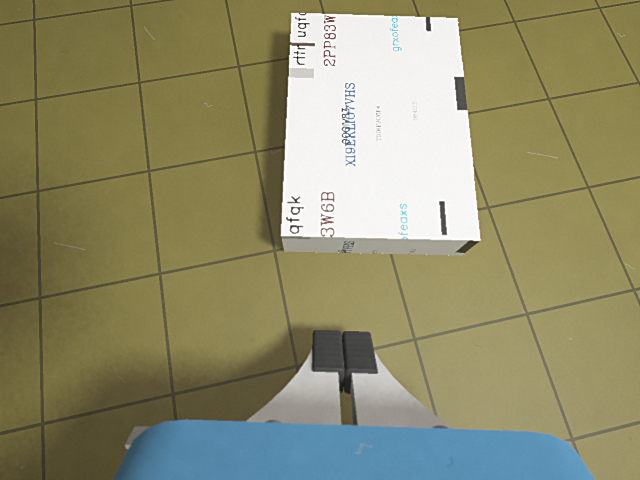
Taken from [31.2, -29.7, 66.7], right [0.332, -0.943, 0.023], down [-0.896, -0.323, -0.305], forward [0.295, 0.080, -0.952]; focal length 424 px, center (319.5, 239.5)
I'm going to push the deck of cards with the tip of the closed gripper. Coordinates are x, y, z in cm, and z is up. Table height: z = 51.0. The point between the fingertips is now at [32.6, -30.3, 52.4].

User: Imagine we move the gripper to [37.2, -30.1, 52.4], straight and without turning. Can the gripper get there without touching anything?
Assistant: No
